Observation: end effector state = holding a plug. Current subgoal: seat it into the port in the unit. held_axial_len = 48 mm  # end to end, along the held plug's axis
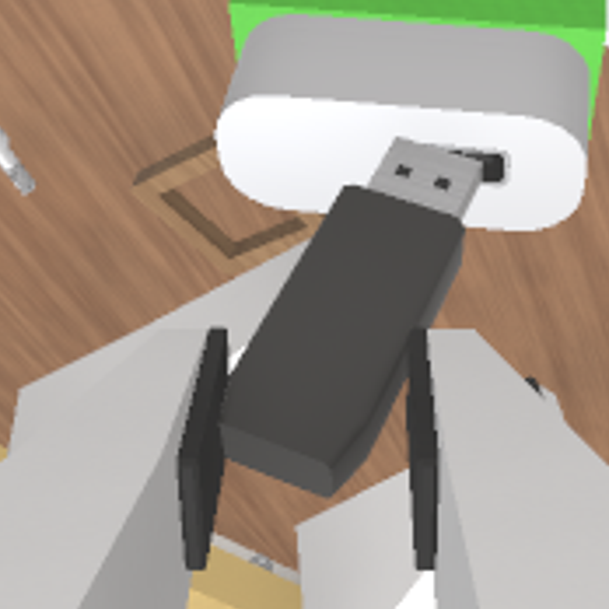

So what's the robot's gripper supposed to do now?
Swing the plug's rear end 14 degrees to the right, pivoting on its tip. Move the plug 2 mm to the right and 2 mm away from the viewer. Then guide it straight in.
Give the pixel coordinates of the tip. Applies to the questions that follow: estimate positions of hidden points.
(438, 159)
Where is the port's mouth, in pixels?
(455, 164)
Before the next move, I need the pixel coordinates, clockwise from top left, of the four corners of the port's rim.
(407, 146), (505, 154), (502, 182), (407, 174)
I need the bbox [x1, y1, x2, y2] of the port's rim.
[407, 146, 505, 182]
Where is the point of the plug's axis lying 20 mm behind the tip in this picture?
(378, 270)
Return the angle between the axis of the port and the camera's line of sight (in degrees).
45
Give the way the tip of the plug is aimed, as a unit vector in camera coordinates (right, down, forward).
[0.40, -0.71, 0.58]
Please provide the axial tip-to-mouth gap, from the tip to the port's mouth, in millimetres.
2
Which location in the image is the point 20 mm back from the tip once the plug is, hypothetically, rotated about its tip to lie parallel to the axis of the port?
(419, 277)
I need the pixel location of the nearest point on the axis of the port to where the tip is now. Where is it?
(454, 173)
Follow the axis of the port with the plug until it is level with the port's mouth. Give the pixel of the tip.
(439, 150)
